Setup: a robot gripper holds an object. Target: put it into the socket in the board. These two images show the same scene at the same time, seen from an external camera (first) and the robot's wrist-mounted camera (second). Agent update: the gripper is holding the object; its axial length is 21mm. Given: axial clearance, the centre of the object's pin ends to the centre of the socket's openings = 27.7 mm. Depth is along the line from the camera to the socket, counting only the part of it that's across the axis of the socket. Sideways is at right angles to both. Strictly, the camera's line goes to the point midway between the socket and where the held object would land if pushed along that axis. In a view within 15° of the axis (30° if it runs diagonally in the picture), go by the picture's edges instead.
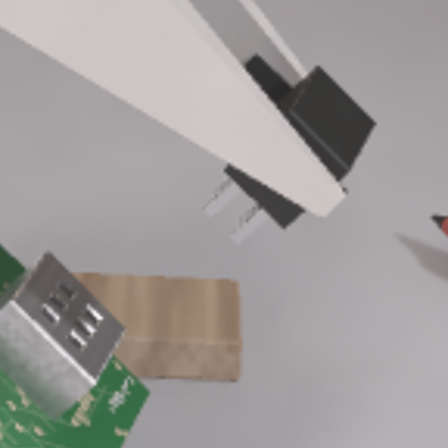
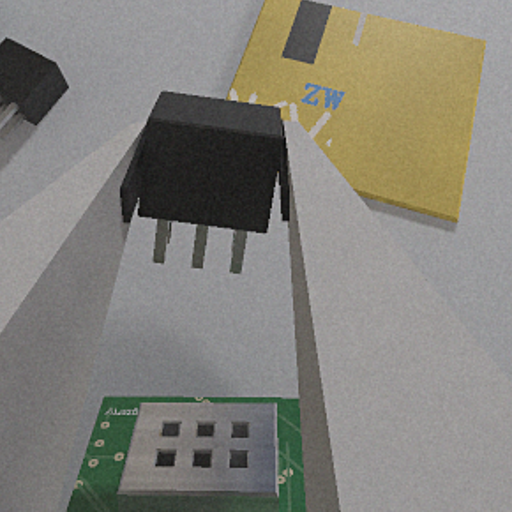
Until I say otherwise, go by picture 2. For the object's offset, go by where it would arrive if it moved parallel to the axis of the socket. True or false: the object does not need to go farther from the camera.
True
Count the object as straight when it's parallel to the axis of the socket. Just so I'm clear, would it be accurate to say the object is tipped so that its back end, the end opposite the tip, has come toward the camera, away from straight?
Yes
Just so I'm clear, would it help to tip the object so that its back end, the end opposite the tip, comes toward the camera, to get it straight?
No
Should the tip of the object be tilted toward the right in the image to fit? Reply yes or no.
yes
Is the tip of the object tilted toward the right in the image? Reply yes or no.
no
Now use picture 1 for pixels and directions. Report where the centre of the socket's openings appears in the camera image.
(71, 314)
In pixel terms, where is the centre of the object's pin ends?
(231, 209)
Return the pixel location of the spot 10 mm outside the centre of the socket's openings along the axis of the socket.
(120, 269)
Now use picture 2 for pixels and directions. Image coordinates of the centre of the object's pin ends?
(199, 254)
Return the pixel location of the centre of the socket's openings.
(203, 443)
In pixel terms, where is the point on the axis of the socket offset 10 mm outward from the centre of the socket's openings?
(200, 384)
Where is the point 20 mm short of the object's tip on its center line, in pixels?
(217, 117)
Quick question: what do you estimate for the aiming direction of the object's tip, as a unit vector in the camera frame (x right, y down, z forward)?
[-0.14, 0.95, 0.29]
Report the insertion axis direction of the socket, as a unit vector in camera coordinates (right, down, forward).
[0.02, 0.96, 0.28]
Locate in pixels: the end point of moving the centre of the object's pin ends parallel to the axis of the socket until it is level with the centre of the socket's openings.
(206, 420)
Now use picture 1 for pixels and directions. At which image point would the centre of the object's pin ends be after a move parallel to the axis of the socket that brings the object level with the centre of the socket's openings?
(93, 335)
